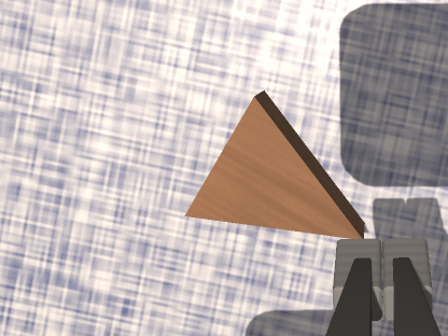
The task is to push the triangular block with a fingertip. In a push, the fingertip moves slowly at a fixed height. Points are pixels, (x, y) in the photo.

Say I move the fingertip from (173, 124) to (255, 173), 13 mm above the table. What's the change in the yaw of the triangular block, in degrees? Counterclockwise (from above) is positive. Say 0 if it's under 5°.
0
